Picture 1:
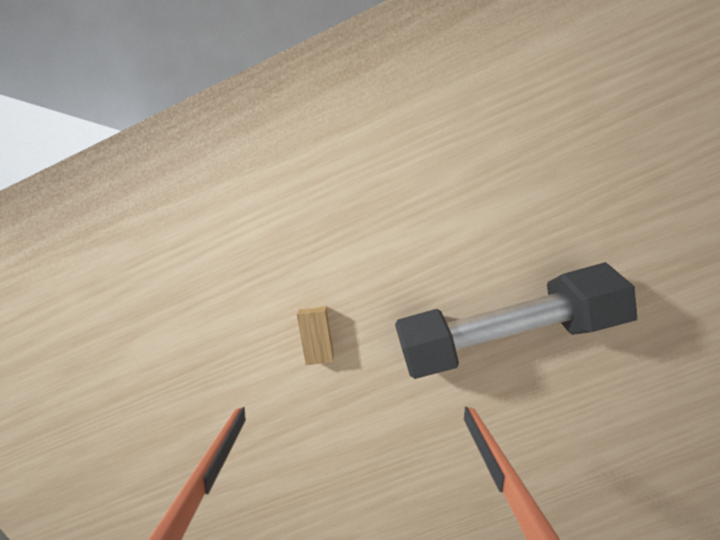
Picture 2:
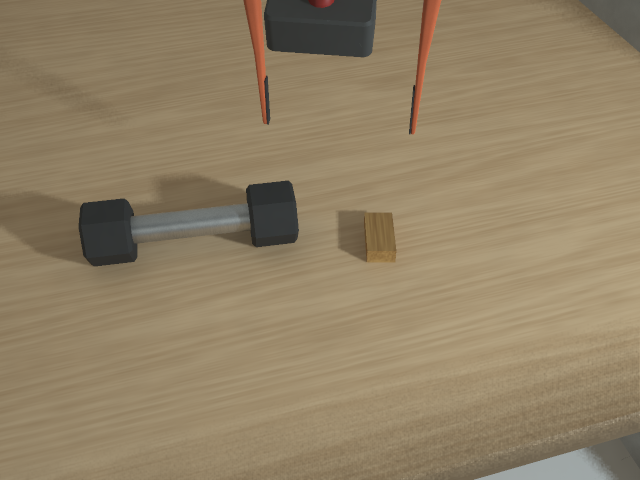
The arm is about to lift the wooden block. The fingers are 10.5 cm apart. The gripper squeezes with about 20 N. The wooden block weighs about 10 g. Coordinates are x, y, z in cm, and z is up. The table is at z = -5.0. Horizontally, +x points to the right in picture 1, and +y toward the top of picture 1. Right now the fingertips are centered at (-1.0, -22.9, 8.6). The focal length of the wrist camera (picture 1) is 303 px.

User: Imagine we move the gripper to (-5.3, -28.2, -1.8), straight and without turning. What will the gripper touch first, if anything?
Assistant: Nothing

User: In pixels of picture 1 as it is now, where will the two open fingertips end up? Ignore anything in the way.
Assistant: (243, 385) and (367, 385)
